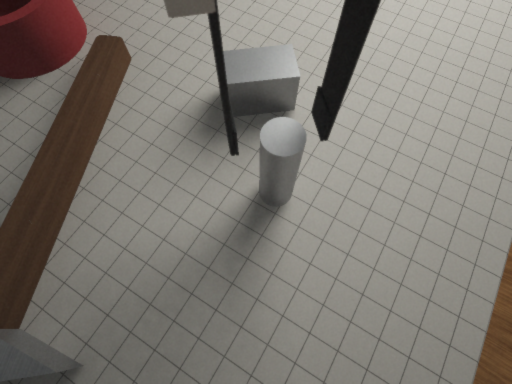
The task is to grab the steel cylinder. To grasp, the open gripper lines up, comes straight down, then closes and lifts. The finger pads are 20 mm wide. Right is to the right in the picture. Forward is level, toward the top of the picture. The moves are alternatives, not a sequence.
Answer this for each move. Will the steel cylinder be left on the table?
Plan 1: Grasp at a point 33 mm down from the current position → No.
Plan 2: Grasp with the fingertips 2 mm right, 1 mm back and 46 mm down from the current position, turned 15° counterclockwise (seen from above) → No.
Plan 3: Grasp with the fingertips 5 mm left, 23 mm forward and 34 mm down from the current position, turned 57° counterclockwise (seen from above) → Yes.
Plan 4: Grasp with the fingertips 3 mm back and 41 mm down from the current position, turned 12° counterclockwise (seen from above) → No.
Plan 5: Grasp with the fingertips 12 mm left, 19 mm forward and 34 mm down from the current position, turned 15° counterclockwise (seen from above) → Yes.
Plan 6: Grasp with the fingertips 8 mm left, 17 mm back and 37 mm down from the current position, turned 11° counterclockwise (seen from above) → Yes.
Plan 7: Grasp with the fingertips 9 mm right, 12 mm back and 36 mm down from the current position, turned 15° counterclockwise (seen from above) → No.
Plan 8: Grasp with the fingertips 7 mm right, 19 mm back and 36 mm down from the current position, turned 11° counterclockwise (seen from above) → No.
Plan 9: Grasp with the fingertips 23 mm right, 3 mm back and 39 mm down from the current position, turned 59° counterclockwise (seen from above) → Yes.
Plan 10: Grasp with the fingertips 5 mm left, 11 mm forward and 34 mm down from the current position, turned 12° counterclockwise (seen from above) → Yes.
